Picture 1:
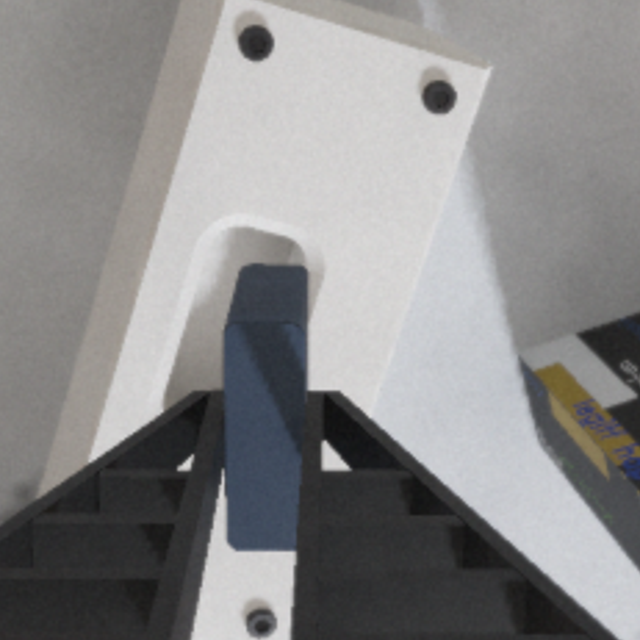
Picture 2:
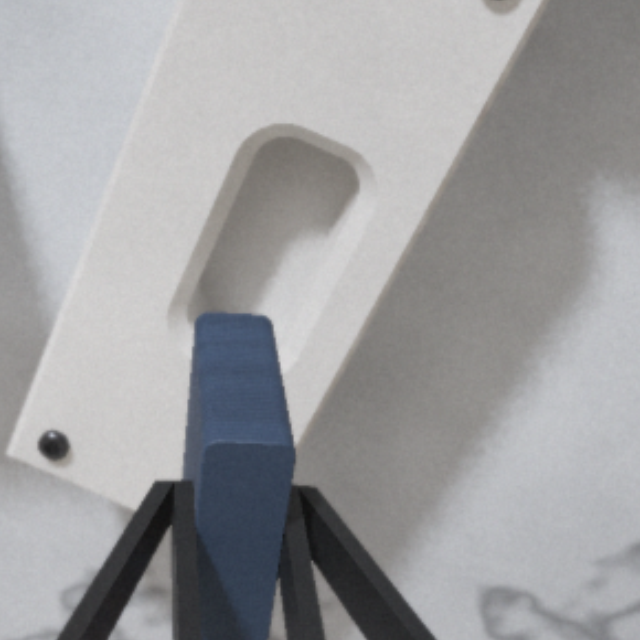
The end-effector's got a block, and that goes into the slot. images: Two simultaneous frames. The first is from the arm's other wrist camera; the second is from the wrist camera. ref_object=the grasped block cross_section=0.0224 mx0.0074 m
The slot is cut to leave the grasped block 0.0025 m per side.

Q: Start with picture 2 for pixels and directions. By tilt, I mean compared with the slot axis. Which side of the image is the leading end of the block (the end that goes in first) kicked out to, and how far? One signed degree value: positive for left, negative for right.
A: 12°
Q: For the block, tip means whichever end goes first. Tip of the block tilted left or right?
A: Left
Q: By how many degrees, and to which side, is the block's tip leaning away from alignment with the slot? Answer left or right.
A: 12 degrees, left
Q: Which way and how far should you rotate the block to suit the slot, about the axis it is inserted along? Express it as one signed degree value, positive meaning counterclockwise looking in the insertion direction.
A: -17°
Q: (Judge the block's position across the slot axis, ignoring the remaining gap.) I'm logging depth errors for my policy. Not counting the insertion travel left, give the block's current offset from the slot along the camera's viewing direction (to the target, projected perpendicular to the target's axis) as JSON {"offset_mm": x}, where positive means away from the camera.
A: {"offset_mm": 6}
